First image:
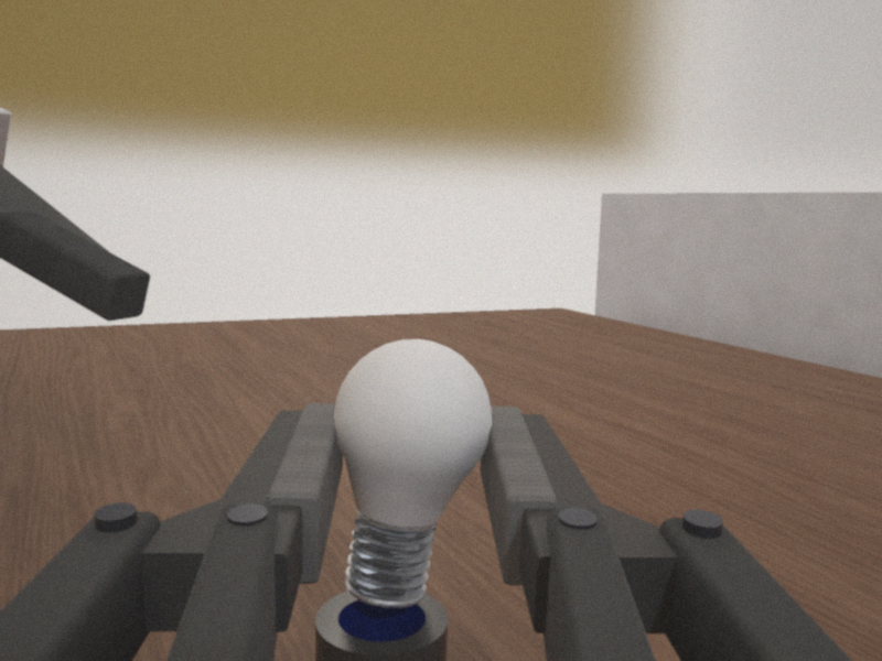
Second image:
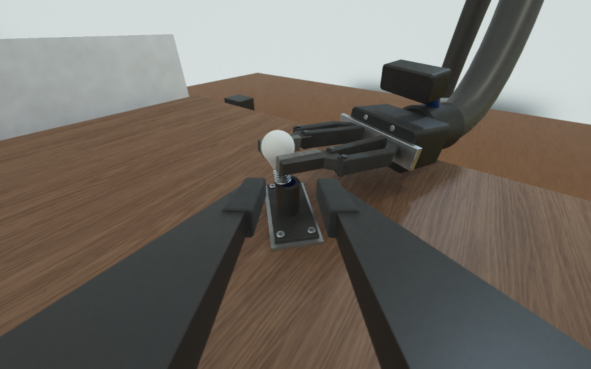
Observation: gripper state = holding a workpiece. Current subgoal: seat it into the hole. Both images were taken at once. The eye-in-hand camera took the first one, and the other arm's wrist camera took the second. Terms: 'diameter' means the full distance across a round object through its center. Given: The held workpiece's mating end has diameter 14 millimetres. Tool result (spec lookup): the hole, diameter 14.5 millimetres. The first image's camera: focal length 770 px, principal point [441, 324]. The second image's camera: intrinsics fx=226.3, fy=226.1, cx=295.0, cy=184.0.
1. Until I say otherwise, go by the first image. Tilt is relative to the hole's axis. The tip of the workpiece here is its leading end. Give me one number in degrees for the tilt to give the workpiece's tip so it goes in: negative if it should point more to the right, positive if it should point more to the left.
-8°
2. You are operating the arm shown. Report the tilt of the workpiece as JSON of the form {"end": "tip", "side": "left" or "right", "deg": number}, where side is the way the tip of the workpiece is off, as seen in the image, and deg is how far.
{"end": "tip", "side": "left", "deg": 8}
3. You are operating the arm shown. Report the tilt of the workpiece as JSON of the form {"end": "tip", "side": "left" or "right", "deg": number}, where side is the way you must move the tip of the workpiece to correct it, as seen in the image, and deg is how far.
{"end": "tip", "side": "right", "deg": 8}
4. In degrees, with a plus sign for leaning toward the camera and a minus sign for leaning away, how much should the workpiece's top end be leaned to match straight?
+3°
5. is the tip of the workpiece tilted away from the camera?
no
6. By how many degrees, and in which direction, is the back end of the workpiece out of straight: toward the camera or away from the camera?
3°, away from the camera
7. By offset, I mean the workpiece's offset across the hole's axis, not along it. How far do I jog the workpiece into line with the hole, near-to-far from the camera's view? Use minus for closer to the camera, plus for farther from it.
-4.1 mm
